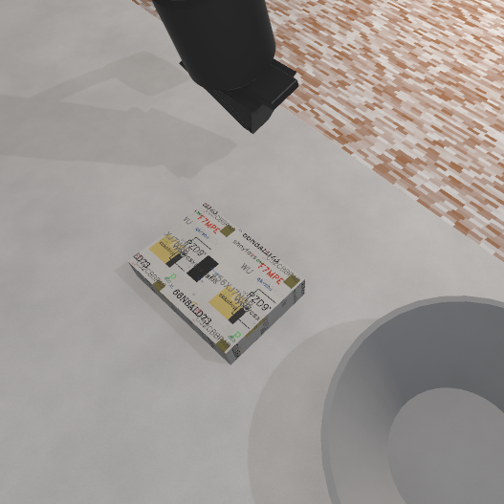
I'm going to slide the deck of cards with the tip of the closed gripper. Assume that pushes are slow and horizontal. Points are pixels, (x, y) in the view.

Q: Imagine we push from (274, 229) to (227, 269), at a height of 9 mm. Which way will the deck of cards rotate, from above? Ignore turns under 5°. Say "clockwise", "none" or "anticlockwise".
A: none
